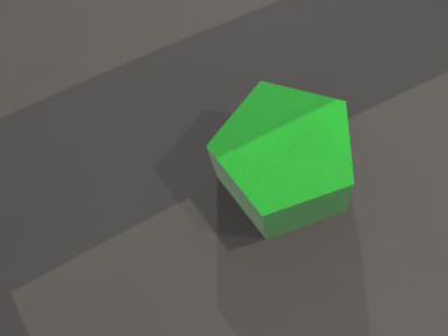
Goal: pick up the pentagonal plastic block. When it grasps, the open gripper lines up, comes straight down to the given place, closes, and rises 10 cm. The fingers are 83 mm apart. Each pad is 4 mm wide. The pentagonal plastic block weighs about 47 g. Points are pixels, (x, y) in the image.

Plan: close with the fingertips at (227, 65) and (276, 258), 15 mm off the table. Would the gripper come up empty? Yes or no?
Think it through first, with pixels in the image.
Way in: clear.
The fingers overlap it by 13 mm from their tips.
Width at the pads: 41 mm
Once gripped, the pads press on it about 20° from head-on.
Weight: about 47 g
Center of mass: (286, 159), 13 mm horizontally from the middle of where it's gripped
The pads can hold that.
Answer: No
